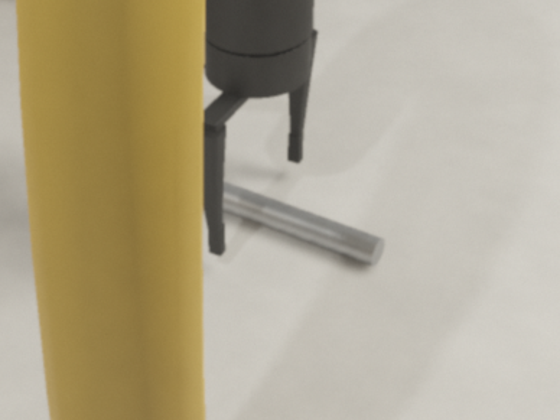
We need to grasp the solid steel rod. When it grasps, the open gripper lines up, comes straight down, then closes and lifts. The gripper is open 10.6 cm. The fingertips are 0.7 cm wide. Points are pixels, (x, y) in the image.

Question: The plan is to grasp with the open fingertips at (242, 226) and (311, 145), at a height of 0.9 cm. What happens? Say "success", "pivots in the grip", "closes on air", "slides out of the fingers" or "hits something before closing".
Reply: success
